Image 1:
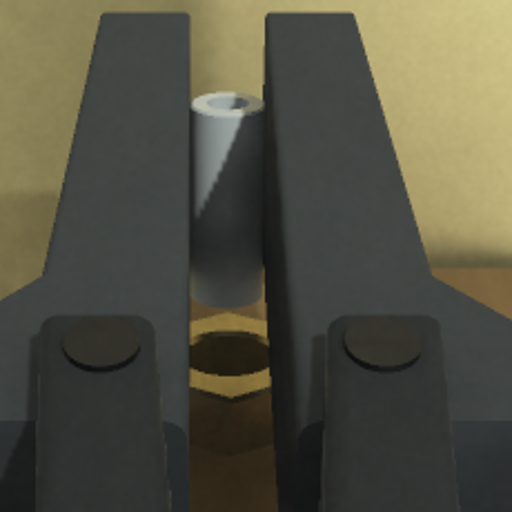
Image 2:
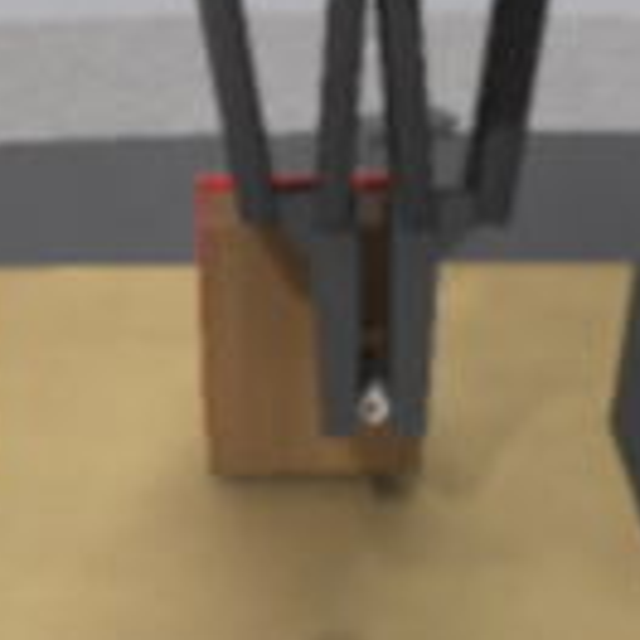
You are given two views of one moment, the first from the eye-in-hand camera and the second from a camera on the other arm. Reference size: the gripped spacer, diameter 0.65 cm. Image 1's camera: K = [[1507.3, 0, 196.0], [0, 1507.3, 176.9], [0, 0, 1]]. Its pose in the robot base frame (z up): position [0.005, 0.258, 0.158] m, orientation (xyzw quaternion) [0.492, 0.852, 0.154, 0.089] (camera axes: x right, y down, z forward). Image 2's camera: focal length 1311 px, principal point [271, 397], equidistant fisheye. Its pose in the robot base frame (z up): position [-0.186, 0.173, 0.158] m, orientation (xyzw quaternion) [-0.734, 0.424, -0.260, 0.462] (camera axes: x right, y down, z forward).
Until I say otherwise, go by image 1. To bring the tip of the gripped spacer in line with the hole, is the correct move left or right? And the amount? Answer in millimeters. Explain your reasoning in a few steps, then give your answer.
Tip at [226, 292], hole at [229, 352]
Gap along the axis ≈ 6.4 mm
Pushed straight in, it lands at [226, 356]
Its miss has a component of 3.1 px left
Scale that way ≈ 10.97 px/mm
Offset = 3.1 / 10.97 = 0.3 mm
=> right, 0.3 mm
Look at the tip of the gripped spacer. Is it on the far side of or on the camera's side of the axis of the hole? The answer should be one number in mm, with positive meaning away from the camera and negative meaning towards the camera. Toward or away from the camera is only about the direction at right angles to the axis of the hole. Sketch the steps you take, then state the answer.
Image 1: tip at [226, 292], hole at [229, 352]
Image 2: tip at [367, 373], hole at [364, 364]
Let g be the gap along the axis, d the offset away from image 1's camera, and s the offset to the right in image 1
s ≈ -0.3 mm
In image 1 it looks 5.3 mm out along the axis: 0.89 g + 0.46 d = 5.3
In image 2 it looks 2.0 mm out along the axis: 0.42 g + 0.89 d - 0.16 s = 2.0
Solving: g = 6.4 mm, d = -0.8 mm
=> -0.8
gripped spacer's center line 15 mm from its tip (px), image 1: [227, 134]
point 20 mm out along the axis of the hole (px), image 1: [229, 145]
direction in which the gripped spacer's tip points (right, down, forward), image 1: [0.00, 0.94, 0.35]
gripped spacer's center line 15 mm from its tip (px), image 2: [372, 403]
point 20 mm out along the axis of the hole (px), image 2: [370, 403]
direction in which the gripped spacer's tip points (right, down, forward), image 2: [0.01, -0.44, 0.90]
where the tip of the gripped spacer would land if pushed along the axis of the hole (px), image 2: [366, 361]
